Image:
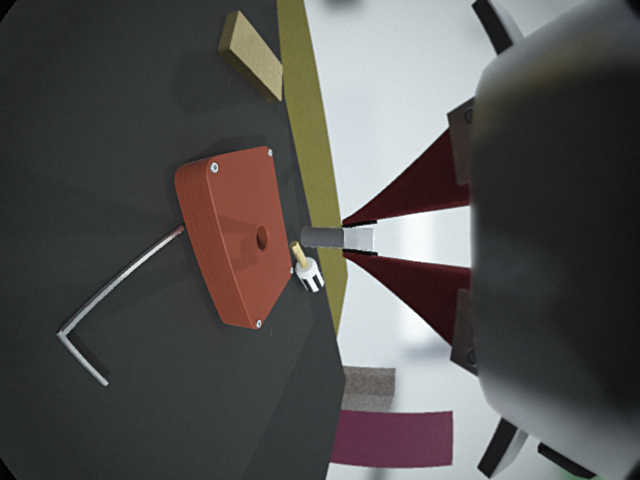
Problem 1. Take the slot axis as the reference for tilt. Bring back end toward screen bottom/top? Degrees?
Toward screen top, 3°
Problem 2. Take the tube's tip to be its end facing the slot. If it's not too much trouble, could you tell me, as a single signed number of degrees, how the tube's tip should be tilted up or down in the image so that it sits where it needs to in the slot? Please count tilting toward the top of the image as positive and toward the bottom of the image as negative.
-3°
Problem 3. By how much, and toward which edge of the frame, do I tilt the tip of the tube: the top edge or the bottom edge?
3° toward the bottom edge
